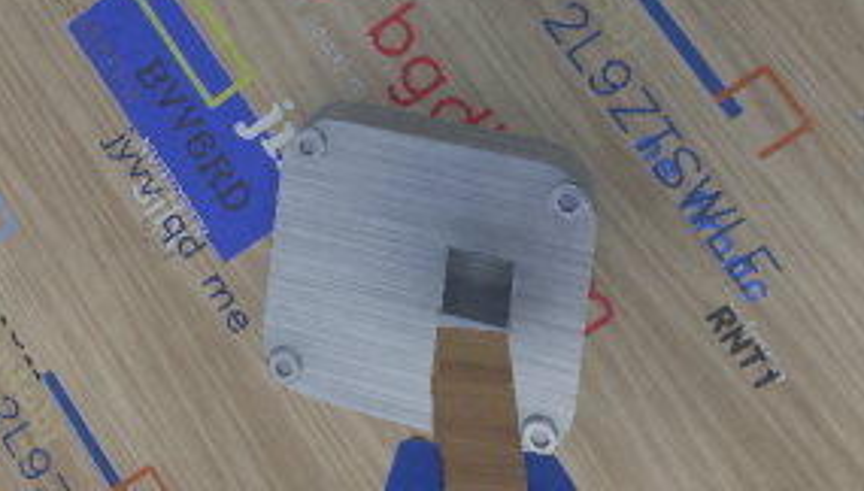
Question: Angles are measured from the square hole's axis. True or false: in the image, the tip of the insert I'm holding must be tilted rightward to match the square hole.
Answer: True
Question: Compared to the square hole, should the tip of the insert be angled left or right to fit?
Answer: Right.
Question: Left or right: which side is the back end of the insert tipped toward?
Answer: Right
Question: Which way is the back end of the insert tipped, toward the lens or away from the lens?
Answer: Away from the lens
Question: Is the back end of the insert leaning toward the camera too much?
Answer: No
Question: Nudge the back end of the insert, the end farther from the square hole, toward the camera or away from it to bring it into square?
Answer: Toward the camera
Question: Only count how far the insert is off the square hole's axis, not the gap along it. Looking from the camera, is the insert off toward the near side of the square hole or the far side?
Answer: Far side
